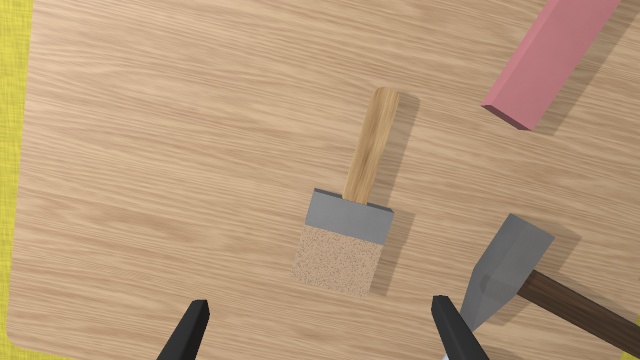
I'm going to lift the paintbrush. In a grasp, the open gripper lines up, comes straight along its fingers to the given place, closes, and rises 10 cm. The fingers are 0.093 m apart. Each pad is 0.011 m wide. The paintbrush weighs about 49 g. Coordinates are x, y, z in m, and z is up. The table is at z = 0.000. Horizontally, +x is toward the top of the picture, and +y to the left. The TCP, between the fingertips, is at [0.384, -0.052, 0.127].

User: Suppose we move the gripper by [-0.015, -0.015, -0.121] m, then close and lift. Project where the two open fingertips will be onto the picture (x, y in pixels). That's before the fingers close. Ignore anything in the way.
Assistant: [278, 239] and [400, 237]

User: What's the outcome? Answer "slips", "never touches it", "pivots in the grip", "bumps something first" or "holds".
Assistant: holds
